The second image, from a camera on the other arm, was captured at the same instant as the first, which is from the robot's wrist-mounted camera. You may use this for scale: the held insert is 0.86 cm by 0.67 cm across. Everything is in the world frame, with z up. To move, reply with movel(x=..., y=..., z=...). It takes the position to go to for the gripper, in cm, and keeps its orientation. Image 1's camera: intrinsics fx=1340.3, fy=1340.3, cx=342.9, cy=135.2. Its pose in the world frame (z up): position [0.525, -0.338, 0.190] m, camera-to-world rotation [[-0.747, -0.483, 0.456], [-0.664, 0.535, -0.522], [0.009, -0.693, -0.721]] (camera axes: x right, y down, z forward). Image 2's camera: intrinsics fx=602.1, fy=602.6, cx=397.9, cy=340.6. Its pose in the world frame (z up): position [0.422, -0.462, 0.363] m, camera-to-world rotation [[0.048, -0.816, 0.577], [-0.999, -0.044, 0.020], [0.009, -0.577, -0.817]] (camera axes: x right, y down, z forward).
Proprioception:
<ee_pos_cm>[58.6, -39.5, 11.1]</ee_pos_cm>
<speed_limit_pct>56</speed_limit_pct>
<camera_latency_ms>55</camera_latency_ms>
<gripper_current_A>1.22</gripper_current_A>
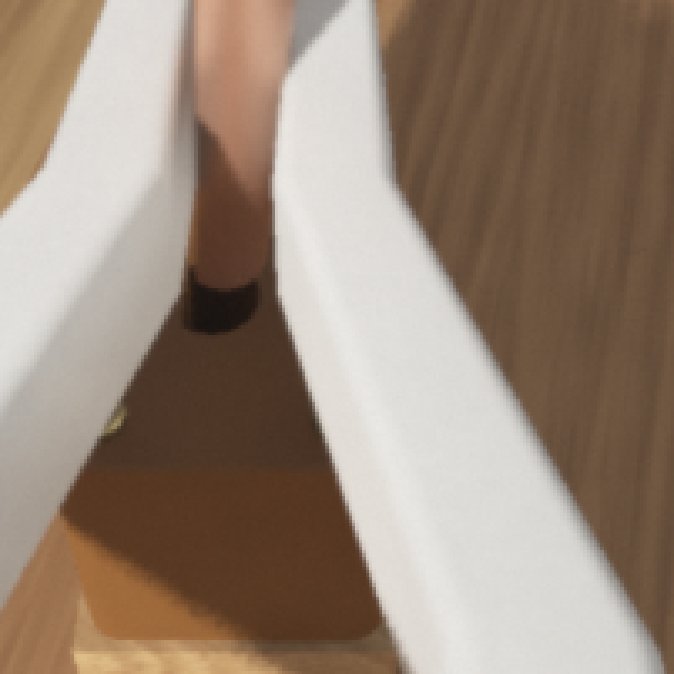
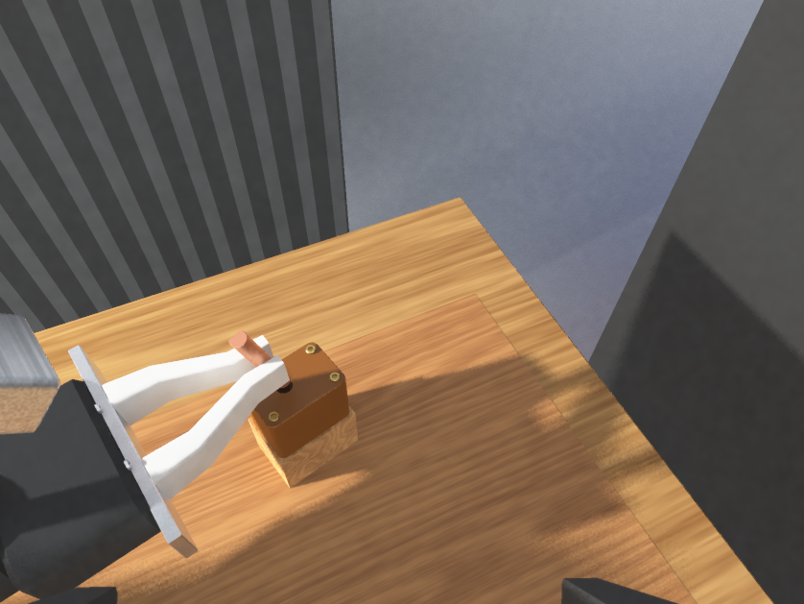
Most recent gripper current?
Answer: 1.22 A
